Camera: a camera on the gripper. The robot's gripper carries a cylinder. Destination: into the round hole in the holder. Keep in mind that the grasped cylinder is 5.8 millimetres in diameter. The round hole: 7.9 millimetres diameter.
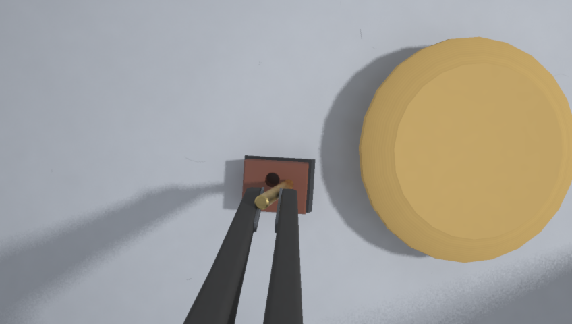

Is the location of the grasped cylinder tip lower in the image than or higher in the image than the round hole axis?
lower
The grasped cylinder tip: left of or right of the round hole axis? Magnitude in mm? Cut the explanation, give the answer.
9 mm right
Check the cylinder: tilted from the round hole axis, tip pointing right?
yes
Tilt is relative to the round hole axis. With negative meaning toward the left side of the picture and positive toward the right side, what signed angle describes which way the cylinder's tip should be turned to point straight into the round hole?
-8°
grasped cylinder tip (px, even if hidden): (288, 184)
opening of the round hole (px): (272, 180)
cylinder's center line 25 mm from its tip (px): (279, 190)
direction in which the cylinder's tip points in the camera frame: [0.17, -0.05, 0.98]
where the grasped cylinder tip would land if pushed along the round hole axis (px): (288, 184)
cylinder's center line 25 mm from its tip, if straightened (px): (286, 190)
